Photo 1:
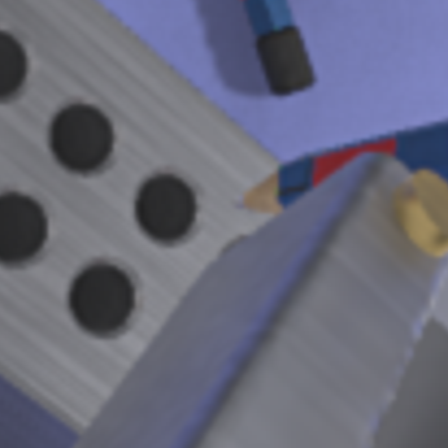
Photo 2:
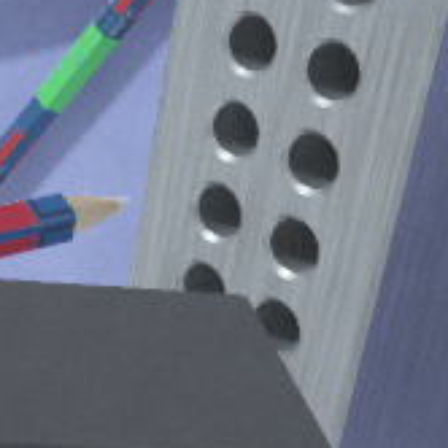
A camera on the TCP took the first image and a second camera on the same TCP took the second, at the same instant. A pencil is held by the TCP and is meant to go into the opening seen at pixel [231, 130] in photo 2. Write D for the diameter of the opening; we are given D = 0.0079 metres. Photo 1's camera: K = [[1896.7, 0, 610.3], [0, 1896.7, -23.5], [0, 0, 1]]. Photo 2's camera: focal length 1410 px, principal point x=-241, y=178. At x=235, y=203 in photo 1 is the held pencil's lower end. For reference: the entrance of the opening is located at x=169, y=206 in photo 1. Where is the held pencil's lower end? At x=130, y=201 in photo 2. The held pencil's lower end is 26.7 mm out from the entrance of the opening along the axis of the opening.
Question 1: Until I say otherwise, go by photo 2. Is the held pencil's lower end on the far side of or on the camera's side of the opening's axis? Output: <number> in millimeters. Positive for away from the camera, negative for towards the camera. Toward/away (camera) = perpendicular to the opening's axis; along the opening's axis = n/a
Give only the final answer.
-3.0
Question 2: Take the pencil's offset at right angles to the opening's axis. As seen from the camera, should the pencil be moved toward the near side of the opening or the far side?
far
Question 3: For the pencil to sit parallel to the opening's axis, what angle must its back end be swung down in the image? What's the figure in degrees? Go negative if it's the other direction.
3
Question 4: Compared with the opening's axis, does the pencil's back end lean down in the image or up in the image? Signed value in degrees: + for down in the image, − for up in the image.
-3
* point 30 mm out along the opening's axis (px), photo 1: x=298, y=175
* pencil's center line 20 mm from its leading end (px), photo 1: x=344, y=180
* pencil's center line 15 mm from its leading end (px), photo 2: x=46, y=220
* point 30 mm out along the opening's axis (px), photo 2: x=84, y=172
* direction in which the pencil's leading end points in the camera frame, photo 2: [0.84, -0.15, 0.52]
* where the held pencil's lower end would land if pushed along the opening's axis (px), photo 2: x=259, y=162
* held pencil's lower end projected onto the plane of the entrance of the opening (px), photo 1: x=124, y=229
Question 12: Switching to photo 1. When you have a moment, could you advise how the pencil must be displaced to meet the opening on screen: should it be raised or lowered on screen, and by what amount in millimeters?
Raised, 1.4 mm
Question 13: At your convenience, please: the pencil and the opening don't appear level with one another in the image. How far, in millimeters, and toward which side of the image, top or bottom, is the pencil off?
Toward the bottom, 1.4 mm
